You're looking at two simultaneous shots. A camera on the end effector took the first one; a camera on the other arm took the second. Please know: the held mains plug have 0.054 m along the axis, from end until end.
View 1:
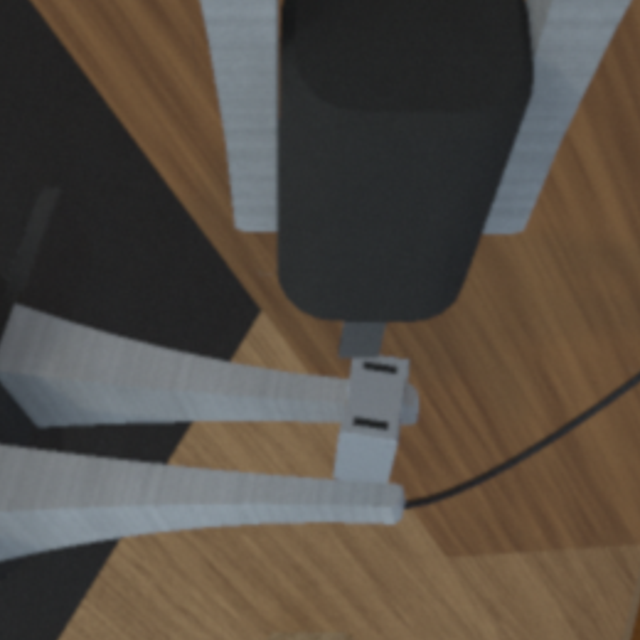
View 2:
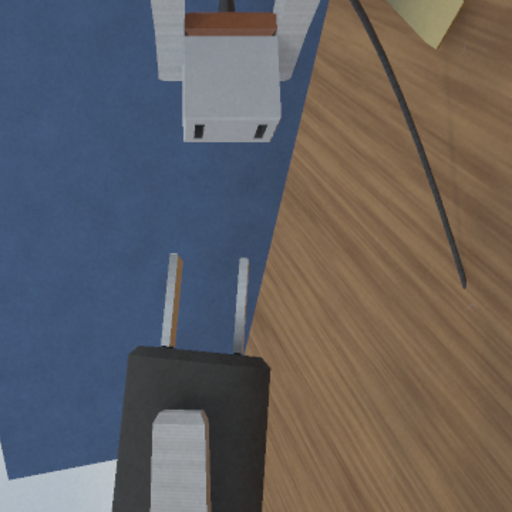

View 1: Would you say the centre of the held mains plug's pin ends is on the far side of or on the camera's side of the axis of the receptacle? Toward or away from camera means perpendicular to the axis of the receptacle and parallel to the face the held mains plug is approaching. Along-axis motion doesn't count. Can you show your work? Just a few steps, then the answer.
View 1: tip at [357, 319], receptacle at [375, 395]
View 2: tip at [210, 258], receptacle at [229, 131]
Let g be the gap along the axis, d the offset away from view 1's camera, and s the offset to the right in view 1
s ≈ -5.2 mm
In view 1 it looks 11.2 mm out along the axis: 0.55 g + 0.83 d + 0.02 s = 11.2
In view 2 it looks 22.7 mm out along the axis: 0.91 g + 0.05 d + 0.42 s = 22.7
Solving: g = 27.6 mm, d = -4.7 mm
=> Camera's side

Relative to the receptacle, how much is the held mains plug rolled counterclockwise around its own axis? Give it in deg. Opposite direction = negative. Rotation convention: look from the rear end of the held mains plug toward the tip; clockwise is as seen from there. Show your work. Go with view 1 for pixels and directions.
Across its tip, its midline runs from [337, 319] to [377, 320]
Matched to the receptacle, that would run from [338, 316] to [376, 323]
So it's rolled about 10° counterclockwise
=> 10

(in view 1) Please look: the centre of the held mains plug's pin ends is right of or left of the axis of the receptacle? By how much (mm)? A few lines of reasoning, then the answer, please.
Tip at [357, 319], receptacle at [375, 395]
Gap along the axis ≈ 27.6 mm
Pushed straight in, it lands at [345, 412]
Its miss has a component of 27.4 px left
Scale that way ≈ 5.27 px/mm
Offset = 27.4 / 5.27 = 5.2 mm
=> 5.2 mm left

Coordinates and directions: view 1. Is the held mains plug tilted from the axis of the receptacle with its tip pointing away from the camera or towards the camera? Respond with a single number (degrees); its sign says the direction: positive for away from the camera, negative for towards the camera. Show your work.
If it were straight, the held mains plug would be seen about 38° from end-on
It's seen about 32° from end-on
Its rear end leans 38 - 32 = 6° towards the camera, so its tip points away from the camera
=> 6

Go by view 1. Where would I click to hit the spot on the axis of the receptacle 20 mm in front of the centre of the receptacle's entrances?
[387, 330]

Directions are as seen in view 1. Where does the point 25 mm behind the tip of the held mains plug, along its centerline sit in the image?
[375, 217]

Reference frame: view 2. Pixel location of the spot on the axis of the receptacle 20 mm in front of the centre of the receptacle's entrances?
[232, 225]

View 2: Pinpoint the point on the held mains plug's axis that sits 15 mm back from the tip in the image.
[203, 339]

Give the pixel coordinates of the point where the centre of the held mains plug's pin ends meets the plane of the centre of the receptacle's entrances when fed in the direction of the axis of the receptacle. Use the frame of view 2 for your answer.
[208, 120]
